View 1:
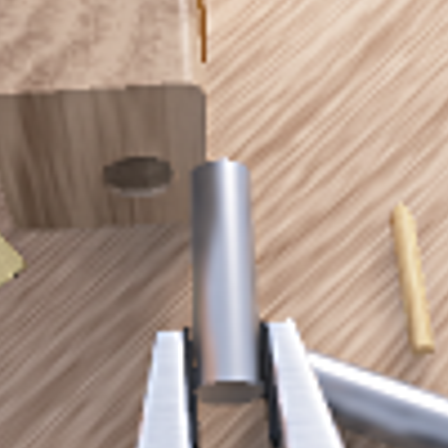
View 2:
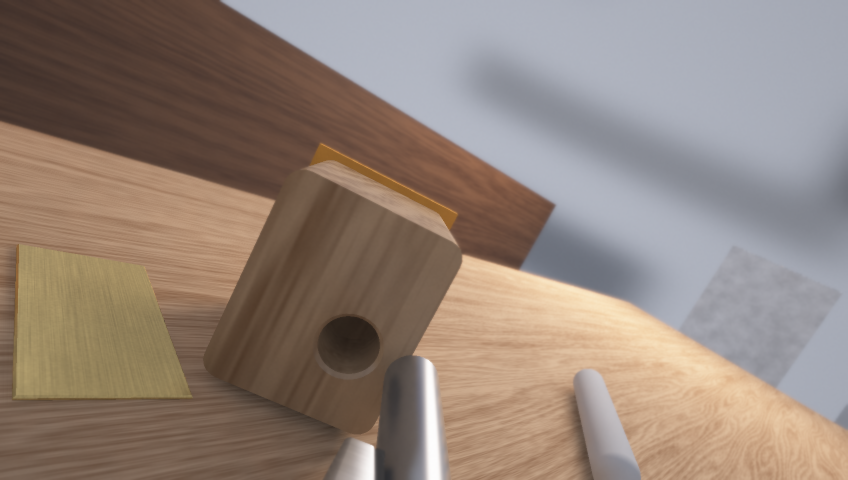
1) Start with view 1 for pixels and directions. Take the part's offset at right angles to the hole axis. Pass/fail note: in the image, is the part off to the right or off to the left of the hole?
Off to the right

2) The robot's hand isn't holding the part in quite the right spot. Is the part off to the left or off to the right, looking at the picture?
It's off to the right.

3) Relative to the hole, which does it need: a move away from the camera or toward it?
toward

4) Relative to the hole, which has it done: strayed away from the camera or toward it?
away

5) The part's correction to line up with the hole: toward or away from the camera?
Toward

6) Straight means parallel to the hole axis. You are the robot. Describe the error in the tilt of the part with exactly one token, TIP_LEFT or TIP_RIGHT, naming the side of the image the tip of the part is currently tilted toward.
TIP_RIGHT
